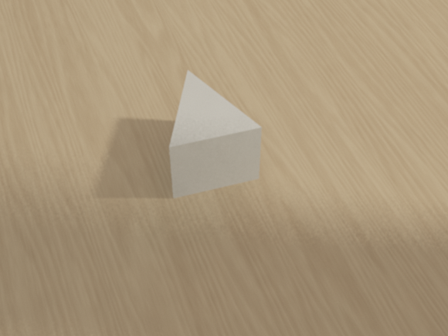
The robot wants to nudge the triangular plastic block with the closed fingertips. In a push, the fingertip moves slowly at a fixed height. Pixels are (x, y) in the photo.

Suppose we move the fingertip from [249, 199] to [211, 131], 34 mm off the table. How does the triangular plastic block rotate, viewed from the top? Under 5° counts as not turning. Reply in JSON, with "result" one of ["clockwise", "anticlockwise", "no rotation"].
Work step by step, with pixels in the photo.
In the photo, it goes mostly up.
The center of mass is at [206, 140]. Projected to the push's height, it's at [206, 121].
The push's line passes through the center of mass.
Pushing up, through the center of mass, slides it with almost no turn.
Answer: {"result": "no rotation"}
